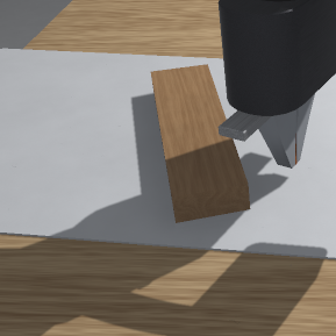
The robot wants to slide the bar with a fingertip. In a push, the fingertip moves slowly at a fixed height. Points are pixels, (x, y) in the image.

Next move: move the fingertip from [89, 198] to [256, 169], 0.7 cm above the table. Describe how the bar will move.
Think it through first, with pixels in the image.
In the image, it goes mostly right.
The center of mass is at [194, 131].
The push's line passes below the center of mass.
Pushing right, below the center of mass, turns it counterclockwise.
Answer: It slides, and turns counterclockwise by about 35° (seen from above).
